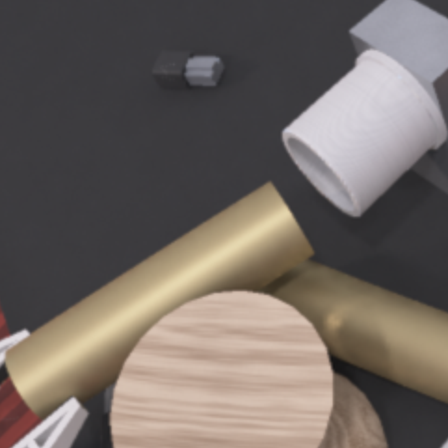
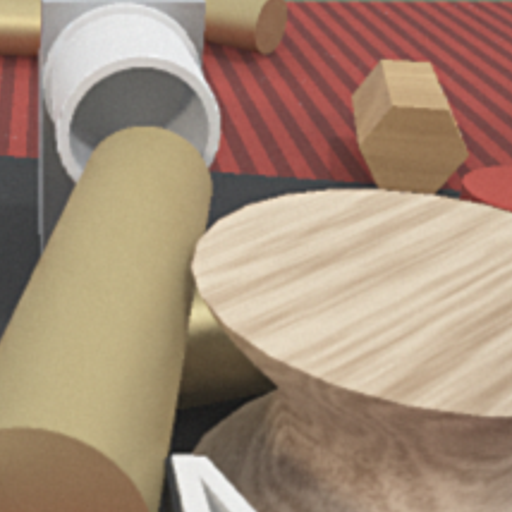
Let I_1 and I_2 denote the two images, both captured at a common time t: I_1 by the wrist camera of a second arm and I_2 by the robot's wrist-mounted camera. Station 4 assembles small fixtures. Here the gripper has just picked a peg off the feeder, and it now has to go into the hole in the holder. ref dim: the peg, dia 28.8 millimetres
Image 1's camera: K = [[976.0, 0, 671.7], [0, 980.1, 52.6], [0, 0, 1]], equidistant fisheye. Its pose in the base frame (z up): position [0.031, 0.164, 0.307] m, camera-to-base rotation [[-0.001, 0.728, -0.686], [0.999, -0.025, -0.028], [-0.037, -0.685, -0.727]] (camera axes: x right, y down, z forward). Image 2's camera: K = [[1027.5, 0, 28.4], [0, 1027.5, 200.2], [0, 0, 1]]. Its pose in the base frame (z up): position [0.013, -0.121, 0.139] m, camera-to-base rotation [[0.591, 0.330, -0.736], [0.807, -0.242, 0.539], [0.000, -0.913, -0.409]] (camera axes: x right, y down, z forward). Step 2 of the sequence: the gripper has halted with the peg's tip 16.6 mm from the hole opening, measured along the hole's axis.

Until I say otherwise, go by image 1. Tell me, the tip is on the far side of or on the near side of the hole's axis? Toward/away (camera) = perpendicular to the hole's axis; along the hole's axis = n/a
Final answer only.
Far side
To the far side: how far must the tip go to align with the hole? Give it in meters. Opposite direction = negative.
-0.0048
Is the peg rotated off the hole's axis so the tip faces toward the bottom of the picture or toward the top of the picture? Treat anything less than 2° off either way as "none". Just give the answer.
Down
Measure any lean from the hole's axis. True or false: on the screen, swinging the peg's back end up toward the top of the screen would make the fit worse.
True
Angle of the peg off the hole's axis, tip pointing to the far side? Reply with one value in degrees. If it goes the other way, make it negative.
-9
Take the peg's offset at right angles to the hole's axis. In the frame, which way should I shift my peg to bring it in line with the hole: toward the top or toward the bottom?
top
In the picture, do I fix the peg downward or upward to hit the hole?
Fix it upward in the picture.
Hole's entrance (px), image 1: (320, 174)
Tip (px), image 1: (292, 217)
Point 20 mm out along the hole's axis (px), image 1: (278, 213)
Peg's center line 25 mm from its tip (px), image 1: (231, 256)
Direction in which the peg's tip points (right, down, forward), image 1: [0.76, -0.49, 0.43]
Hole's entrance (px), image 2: (138, 134)
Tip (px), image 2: (146, 187)
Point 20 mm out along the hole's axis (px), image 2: (149, 166)
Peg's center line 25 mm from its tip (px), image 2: (131, 233)
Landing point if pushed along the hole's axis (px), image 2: (138, 159)
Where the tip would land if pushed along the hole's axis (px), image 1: (326, 185)
